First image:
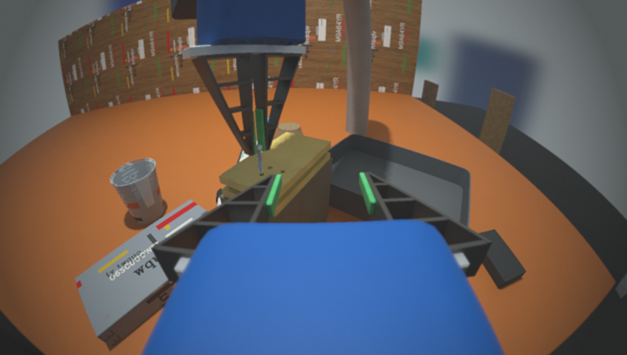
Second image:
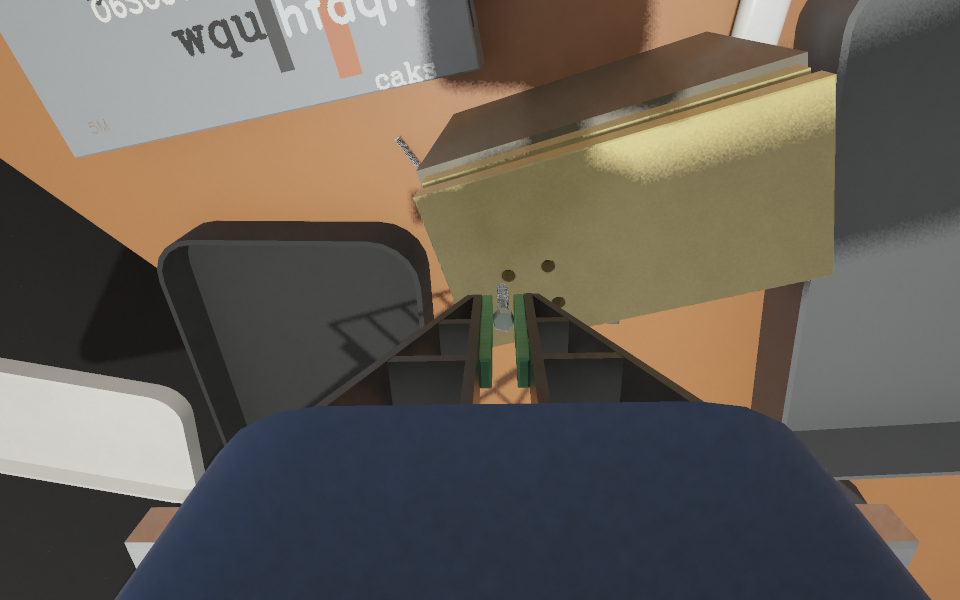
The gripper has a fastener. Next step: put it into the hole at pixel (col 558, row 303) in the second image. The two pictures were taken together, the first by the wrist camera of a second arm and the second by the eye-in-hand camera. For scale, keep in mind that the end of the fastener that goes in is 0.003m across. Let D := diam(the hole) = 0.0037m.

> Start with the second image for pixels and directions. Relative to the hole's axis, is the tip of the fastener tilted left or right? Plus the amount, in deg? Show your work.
Tip at (502, 288)
10 mm back along its center line: (502, 304)
If it were straight, that would be at (500, 307)
The difference has a component of 2.4 px right
At about 3.97 px/mm, that's 2.4 / 3.97 = 0.6 mm
Its rear end leans asin(0.6 / 10) = 3° that way, so its tip points left
Answer: 3 degrees left
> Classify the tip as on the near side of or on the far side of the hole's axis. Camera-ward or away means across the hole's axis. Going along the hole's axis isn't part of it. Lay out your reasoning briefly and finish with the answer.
The second image: tip at (502, 288), hole at (558, 303)
The first image: tip at (260, 171), hole at (283, 171)
Let g be the gap along the axis, d the offset away from the second image's camera, and s the offset to the right in the second image
s ≈ -15.2 mm
In the second image it looks -5.2 mm out along the axis: 0.52 g + 0.85 d + 0.09 s = -5.2
In the first image it looks 0.7 mm out along the axis: 0.86 g - 0.39 d + 0.34 s = 0.7
Solving: g = 3.7 mm, d = -6.8 mm
Answer: near side
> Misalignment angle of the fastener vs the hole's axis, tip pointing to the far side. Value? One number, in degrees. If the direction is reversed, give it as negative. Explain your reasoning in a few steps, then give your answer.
Tip at (502, 288)
10 mm back along its center line: (502, 304)
If it were straight, that would be at (500, 307)
The difference has a component of 3.1 px to the near side
At about 3.4 px/mm, that's 3.1 / 3.4 = 0.9 mm
Its rear end leans asin(0.9 / 10) = 5° that way, so its tip points to the far side
Answer: 5
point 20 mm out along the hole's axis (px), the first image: (282, 147)
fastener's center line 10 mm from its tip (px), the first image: (259, 158)
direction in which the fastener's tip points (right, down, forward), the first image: [0.00, 0.90, 0.44]
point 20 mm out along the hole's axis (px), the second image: (562, 344)
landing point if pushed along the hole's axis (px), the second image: (503, 281)
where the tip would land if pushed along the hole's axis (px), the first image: (261, 175)
